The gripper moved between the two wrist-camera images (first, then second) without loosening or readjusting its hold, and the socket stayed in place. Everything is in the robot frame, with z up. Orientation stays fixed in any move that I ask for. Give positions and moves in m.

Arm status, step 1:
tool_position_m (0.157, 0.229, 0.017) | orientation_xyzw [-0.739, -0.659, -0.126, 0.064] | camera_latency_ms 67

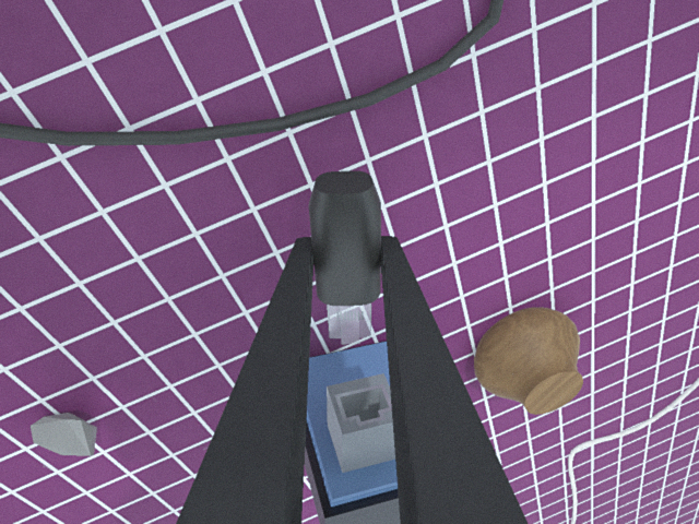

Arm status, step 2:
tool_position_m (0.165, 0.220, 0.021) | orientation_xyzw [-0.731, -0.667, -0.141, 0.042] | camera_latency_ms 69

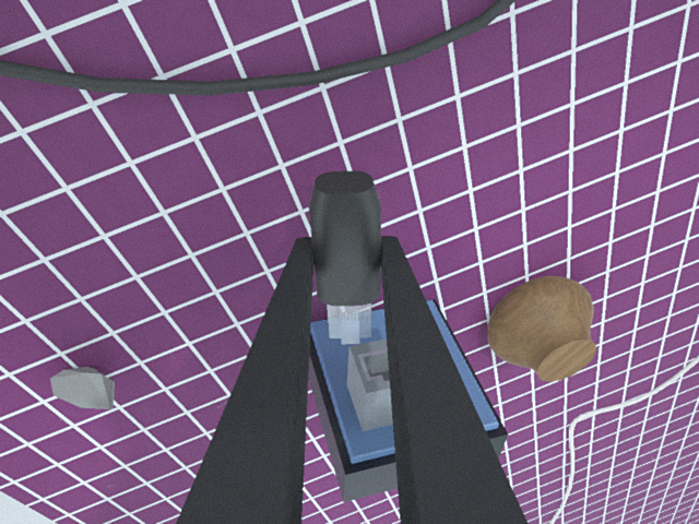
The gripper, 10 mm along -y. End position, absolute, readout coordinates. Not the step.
(0.165, 0.210, 0.021)

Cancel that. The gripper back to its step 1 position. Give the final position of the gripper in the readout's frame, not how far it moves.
(0.157, 0.229, 0.017)
